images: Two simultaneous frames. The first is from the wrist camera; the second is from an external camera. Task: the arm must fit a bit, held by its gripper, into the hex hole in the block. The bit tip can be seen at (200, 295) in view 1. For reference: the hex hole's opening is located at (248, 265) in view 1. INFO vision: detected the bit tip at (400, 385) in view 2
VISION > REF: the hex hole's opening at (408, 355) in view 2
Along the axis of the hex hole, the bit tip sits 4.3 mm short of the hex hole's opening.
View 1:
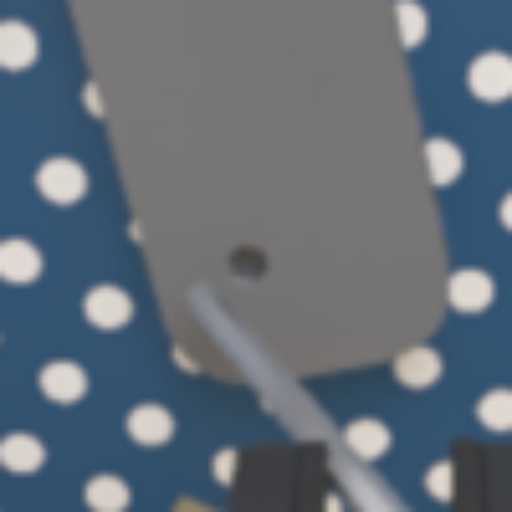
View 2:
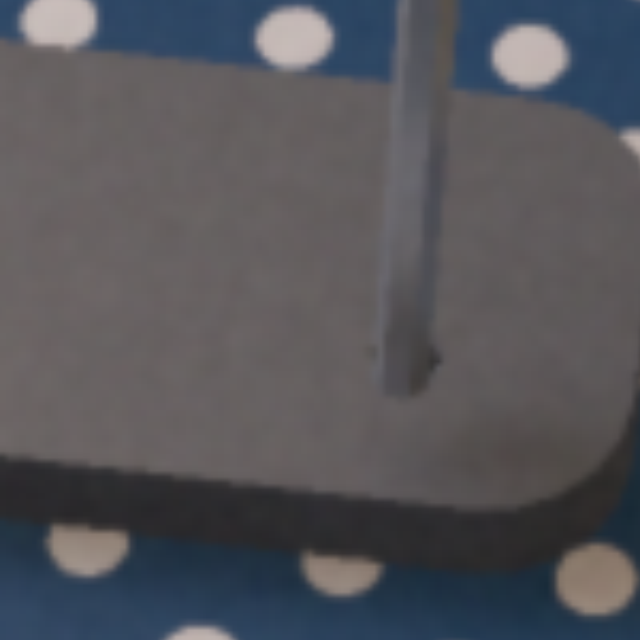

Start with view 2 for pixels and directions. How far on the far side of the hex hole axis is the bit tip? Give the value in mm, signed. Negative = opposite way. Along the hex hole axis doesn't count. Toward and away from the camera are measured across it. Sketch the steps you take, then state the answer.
View 2: tip at (400, 385), hex hole at (408, 355)
View 1: tip at (200, 295), hex hole at (248, 265)
Let g be the gap along the axis, d the offset away from view 2's camera, and s the offset to the right in view 2
s ≈ -0.6 mm
In view 2 it looks -1.8 mm out along the axis: 0.53 g + 0.85 d = -1.8
In view 1 it looks 3.8 mm out along the axis: 0.45 g - 0.47 d + 0.76 s = 3.8
Solving: g = 4.4 mm, d = -4.9 mm
Answer: -4.9
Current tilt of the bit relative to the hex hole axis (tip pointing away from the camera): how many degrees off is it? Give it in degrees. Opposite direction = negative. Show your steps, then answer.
If it were straight, the bit would be seen about 32° from end-on
It's seen about 55° from end-on
Its rear end leans 55 - 32 = 23° further from the camera, so its tip points nearer to the camera
Answer: -23
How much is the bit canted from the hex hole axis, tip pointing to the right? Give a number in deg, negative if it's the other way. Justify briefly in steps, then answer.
Tip at (400, 385)
20 mm back along its center line: (420, 103)
If it were straight, that would be at (392, 198)
The difference has a component of 31.8 px to the right
At about 17.5 px/mm, that's 31.8 / 17.5 = 1.8 mm
Its rear end leans asin(1.8 / 20) = 5° that way, so its tip points to the left
Answer: -5
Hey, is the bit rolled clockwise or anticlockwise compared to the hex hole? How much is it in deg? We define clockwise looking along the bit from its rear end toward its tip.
Can't tell exactly from this view: probably between 13° clockwise and 19° anticlockwise. A closer look or another angle would help.
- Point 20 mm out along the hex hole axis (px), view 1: (234, 359)
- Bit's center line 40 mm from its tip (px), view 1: (347, 471)
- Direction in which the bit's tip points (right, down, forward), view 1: [-0.37, -0.37, 0.85]
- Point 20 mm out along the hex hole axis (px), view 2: (401, 171)
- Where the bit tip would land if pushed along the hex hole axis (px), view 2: (401, 423)
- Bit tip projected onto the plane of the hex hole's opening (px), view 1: (203, 276)
